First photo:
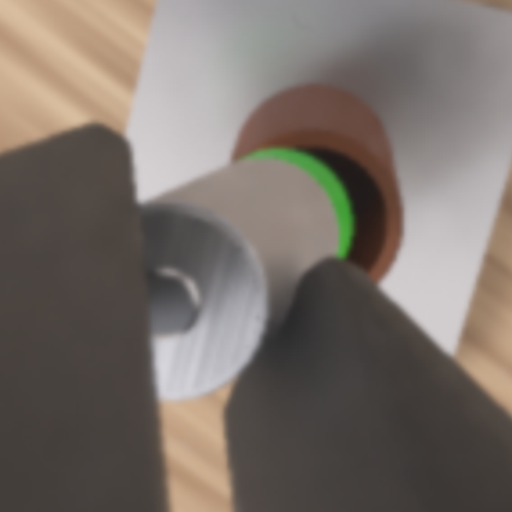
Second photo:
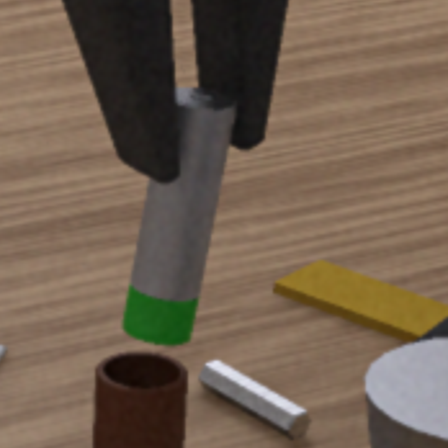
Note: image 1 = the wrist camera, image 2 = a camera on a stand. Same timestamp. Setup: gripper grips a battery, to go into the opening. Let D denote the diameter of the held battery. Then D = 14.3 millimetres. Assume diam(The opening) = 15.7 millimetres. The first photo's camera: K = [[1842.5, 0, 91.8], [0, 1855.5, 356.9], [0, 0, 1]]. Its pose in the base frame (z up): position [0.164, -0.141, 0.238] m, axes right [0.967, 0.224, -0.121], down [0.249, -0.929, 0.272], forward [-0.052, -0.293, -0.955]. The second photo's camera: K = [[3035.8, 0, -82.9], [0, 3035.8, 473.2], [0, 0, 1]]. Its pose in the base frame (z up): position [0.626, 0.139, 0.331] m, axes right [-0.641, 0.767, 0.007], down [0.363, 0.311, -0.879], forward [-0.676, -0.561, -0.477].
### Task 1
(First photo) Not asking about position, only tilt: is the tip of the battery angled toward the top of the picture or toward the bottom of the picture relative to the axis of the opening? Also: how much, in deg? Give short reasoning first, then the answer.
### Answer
Tip at [277, 223]
50 mm back along its center line: [167, 302]
If it were straight, that would be at [260, 368]
The difference has a component of 60.6 px toward the top of the picture
At about 13.76 px/mm, that's 60.6 / 13.76 = 4.4 mm
Its tail end leans asin(4.4 / 50) = 5° that way, so its tip points toward the bottom of the picture
Final answer: 5° down
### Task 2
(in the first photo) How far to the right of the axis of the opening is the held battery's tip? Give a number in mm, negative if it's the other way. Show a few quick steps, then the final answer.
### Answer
Tip at [277, 223], opening at [309, 224]
Gap along the axis ≈ 7.5 mm
Pushed straight in, it lands at [279, 208]
Its miss has a component of 30.3 px left
Scale that way ≈ 10.02 px/mm
Offset = 30.3 / 10.02 = 3.0 mm
Final answer: -3.0
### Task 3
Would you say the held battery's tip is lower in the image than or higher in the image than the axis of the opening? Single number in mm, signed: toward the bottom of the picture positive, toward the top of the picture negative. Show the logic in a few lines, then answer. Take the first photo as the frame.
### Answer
Tip at [277, 223], opening at [309, 224]
Gap along the axis ≈ 7.5 mm
Pushed straight in, it lands at [279, 208]
Its miss has a component of 14.8 px toward the top of the picture
Scale that way ≈ 9.86 px/mm
Offset = 14.8 / 9.86 = 1.5 mm
Final answer: -1.5
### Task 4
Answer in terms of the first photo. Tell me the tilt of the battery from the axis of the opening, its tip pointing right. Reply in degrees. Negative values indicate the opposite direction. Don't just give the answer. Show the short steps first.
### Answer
Tip at [277, 223]
50 mm back along its center line: [167, 302]
If it were straight, that would be at [260, 368]
The difference has a component of 93.9 px left
At about 14.16 px/mm, that's 93.9 / 14.16 = 6.6 mm
Its tail end leans asin(6.6 / 50) = 8° that way, so its tip points right
Final answer: 8
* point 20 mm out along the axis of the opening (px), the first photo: [307, 269]
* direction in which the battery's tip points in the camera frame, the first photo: [0.25, -0.18, 0.95]
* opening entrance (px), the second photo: [141, 370]
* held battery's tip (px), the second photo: [156, 333]
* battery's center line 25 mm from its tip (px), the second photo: [178, 217]
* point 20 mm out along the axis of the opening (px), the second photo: [146, 281]
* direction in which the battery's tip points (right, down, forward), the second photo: [-0.14, 0.90, 0.40]
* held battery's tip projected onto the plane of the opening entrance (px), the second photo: [154, 366]
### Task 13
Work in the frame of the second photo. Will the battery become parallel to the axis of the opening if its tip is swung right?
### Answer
yes
